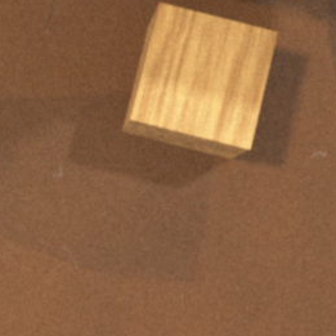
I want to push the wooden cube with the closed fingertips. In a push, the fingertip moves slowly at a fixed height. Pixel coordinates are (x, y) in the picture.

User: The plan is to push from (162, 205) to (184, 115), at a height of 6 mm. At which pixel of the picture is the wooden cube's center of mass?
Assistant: (196, 84)

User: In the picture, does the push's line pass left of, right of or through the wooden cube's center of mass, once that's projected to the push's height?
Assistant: Through it

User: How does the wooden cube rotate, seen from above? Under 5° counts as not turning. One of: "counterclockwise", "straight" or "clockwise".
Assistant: straight
